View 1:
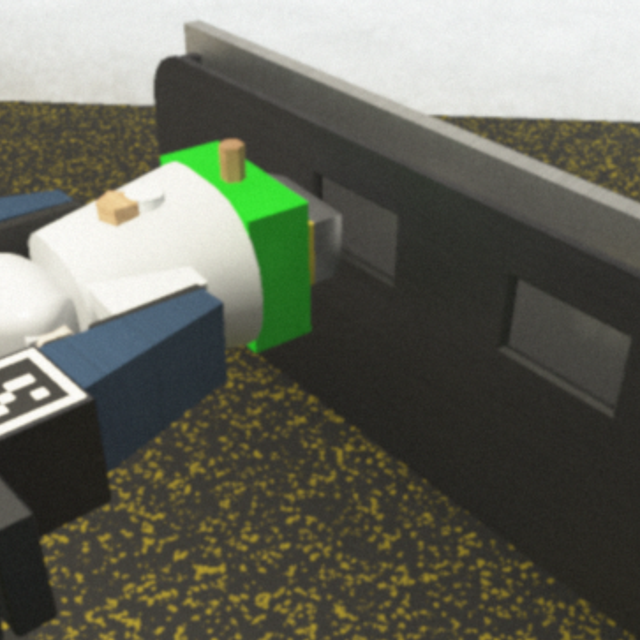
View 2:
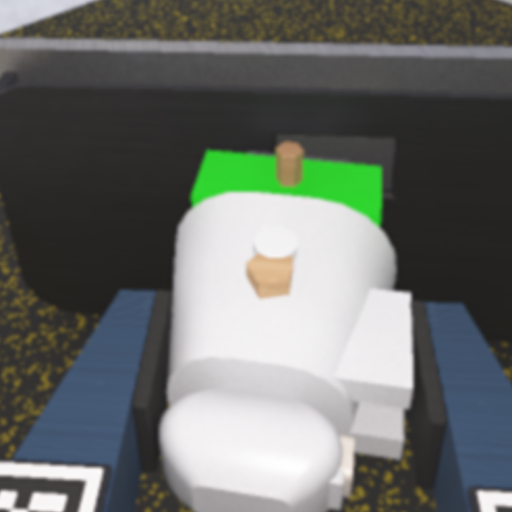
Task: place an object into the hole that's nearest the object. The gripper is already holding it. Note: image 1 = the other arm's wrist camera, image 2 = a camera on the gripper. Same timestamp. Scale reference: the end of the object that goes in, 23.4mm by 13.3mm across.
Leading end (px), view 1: (312, 220)
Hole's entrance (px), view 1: (352, 228)
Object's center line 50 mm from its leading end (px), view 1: (86, 294)
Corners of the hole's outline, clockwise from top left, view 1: (315, 174), (394, 216), (391, 283), (315, 238)
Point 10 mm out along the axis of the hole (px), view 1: (314, 242)
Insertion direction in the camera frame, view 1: [0.76, -0.39, 0.52]
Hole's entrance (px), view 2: (334, 166)
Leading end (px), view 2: (298, 177)
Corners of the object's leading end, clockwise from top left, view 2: (250, 151), (348, 160), (345, 203), (250, 193)
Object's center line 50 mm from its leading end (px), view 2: (262, 383)
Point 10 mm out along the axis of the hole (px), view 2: (334, 196)
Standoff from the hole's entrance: 4.5 mm
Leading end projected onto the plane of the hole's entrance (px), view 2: (298, 164)
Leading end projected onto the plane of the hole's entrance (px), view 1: (329, 214)

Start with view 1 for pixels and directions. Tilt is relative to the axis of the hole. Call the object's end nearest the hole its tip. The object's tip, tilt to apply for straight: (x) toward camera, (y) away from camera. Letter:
y

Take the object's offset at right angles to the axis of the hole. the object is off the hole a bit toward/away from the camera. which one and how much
away, 6.2 mm

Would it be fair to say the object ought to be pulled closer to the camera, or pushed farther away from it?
pulled

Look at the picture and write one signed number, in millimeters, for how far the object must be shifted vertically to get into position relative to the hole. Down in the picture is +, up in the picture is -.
+4.3 mm

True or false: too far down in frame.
False

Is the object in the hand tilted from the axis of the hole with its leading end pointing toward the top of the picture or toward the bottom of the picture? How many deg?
Down, 1 deg
